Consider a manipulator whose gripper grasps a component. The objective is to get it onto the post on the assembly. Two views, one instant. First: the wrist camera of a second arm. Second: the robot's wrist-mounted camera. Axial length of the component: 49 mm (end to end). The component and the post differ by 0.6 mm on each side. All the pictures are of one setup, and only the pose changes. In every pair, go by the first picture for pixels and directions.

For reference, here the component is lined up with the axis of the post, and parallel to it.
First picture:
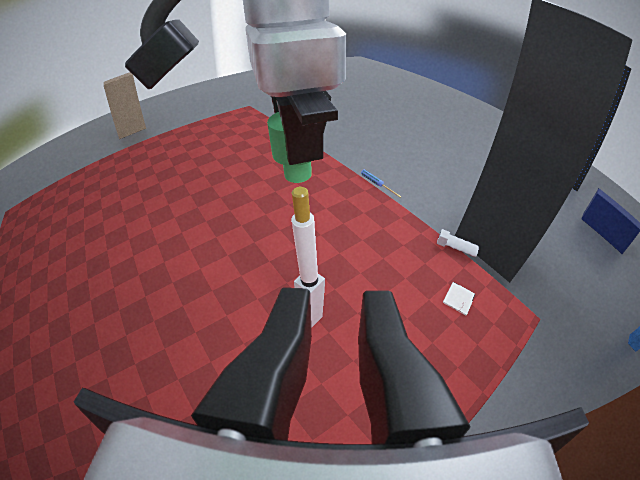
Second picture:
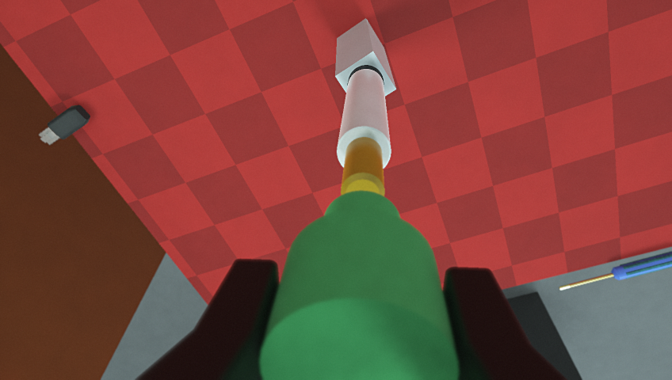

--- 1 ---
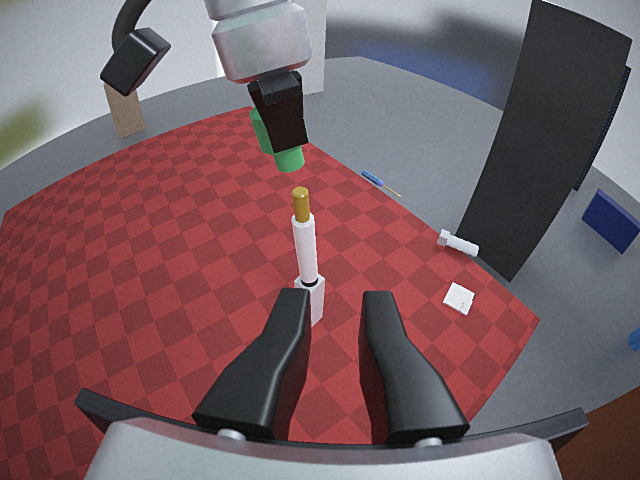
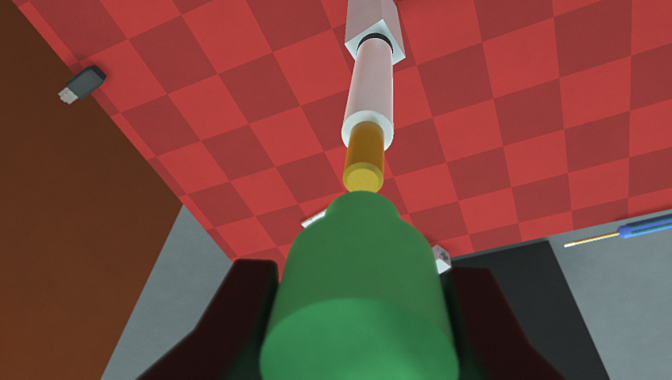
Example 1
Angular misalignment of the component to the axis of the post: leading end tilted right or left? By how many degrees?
Right, 8°
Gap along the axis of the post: 27.6 mm

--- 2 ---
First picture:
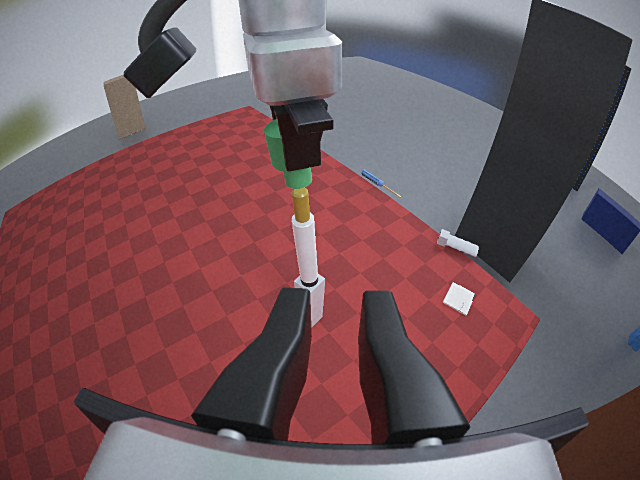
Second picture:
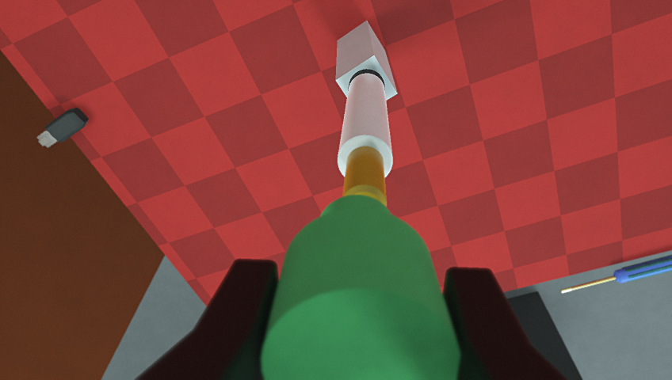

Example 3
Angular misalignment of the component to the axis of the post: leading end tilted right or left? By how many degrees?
Right, 4°

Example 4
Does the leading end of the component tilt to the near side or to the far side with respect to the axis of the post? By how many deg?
Near side, 2°
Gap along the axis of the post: 12.5 mm

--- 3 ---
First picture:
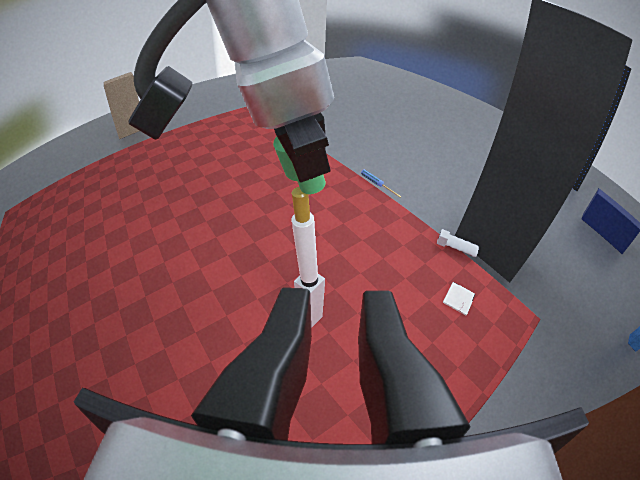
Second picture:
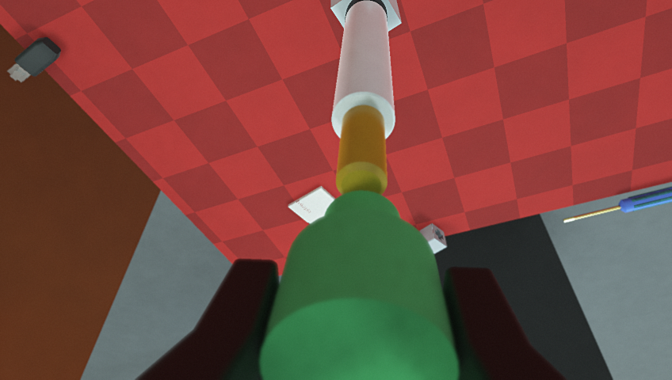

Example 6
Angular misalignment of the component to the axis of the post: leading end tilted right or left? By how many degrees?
Right, 11°

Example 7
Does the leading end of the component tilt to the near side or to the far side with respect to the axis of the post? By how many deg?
Far side, 2°
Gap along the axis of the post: 2.7 mm

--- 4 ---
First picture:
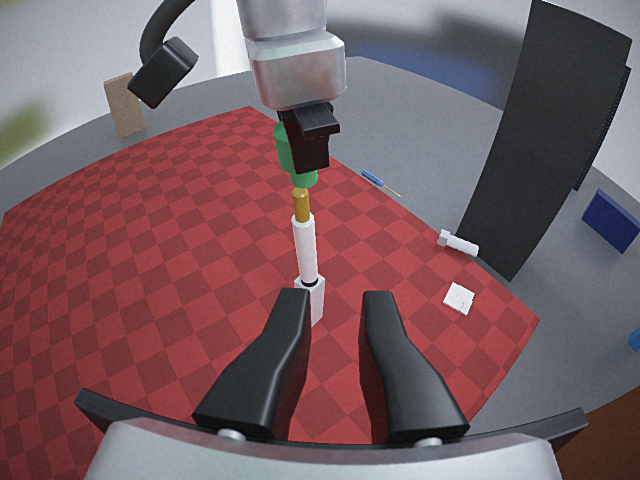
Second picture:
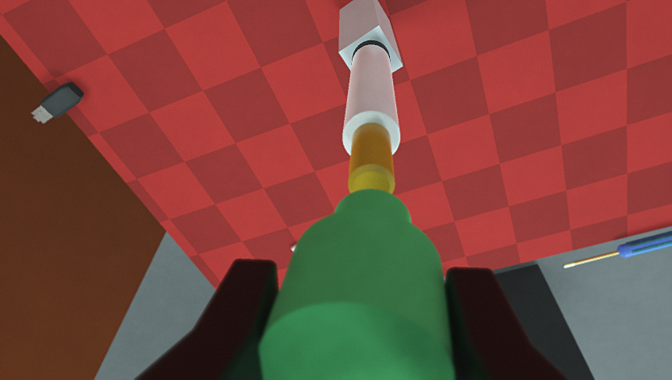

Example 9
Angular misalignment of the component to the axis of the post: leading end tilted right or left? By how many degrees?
Right, 1°

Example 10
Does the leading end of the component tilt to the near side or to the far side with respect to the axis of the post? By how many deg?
Far side, 4°
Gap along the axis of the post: 10.9 mm

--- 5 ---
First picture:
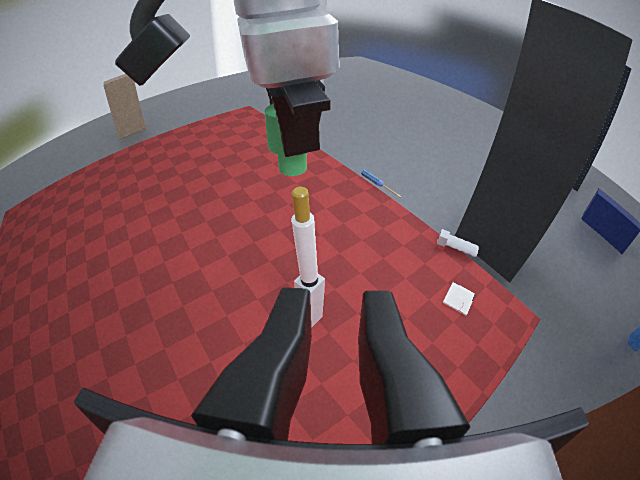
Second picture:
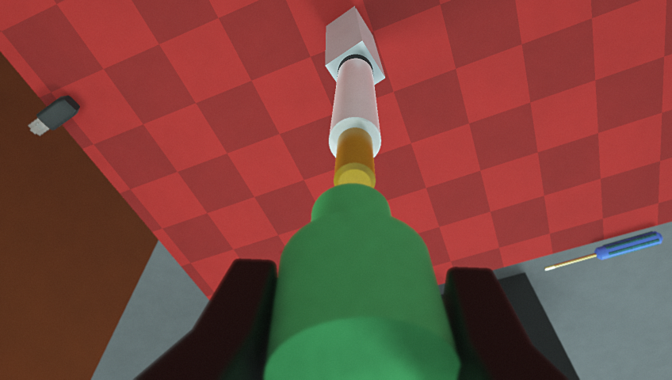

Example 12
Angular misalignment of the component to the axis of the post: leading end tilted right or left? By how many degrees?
Left, 3°

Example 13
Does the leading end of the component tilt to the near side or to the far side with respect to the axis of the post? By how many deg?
Near side, 4°
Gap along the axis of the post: 24.6 mm
